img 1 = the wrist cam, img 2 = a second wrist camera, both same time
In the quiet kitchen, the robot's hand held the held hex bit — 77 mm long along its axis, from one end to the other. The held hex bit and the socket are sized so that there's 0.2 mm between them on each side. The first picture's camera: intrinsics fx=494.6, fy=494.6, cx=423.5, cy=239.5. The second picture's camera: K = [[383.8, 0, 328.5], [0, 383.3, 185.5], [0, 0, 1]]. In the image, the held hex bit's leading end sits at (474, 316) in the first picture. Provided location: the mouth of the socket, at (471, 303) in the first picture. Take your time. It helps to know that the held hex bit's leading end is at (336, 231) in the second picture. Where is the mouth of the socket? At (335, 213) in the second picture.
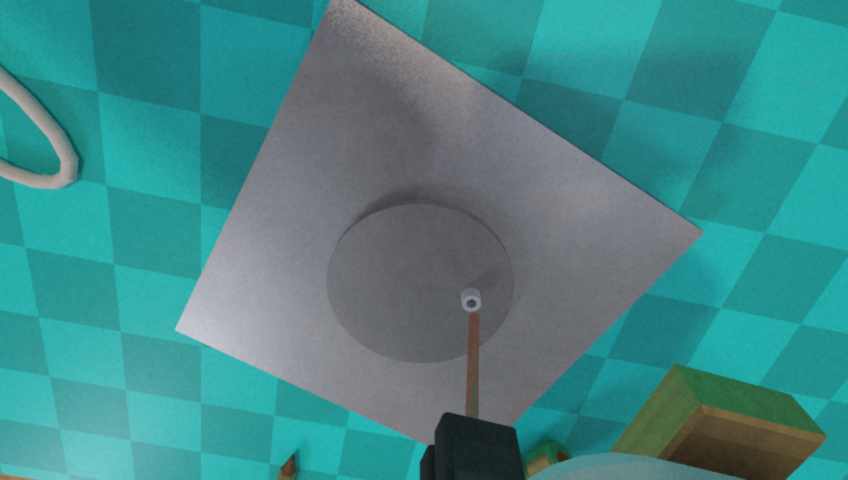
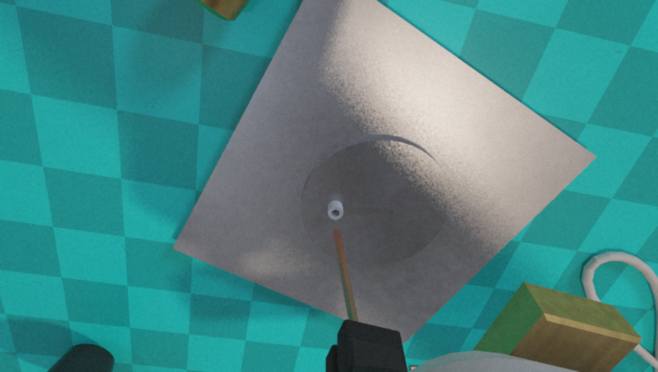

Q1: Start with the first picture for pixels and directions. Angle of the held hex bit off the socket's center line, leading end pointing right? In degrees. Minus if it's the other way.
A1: 4
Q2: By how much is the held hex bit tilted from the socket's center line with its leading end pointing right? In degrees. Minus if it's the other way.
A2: 4
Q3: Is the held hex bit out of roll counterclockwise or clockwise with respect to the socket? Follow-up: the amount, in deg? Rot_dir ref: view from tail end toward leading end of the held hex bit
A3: Unclear from this view: somewhere between 4° clockwise and 25° counterclockwise. A closer look or another angle would help.
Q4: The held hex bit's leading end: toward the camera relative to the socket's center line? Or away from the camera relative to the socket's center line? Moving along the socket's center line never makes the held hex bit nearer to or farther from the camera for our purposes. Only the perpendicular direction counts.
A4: toward
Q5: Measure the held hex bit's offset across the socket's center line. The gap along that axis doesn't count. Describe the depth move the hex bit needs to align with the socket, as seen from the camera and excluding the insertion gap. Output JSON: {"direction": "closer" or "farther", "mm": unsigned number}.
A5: {"direction": "farther", "mm": 2.2}
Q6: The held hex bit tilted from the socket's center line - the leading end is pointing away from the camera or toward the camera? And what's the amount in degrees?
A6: away, 3°
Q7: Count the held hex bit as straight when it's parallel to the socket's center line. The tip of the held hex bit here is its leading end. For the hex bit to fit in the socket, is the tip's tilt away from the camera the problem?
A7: Yes
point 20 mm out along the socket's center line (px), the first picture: (474, 340)
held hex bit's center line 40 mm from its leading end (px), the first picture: (472, 403)
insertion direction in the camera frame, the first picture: [0.03, -0.46, 0.89]
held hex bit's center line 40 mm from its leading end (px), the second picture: (350, 306)
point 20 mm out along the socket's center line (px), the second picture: (338, 241)
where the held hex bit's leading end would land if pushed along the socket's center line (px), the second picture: (335, 217)
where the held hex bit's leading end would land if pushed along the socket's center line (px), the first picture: (472, 298)
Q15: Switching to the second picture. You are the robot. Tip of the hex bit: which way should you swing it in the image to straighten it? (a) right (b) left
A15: a
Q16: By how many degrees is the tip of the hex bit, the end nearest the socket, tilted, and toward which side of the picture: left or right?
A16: 4° to the left
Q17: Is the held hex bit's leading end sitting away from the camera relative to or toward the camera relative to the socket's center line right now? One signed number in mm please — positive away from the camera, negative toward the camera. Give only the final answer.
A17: 2.2
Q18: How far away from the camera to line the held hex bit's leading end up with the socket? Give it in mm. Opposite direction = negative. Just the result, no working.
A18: -2.2
